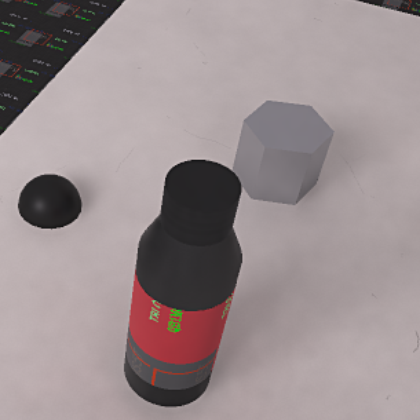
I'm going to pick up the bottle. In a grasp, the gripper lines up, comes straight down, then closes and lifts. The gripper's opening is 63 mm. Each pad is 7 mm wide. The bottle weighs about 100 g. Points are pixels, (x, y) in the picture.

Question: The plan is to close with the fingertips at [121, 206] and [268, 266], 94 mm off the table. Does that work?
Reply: Yes
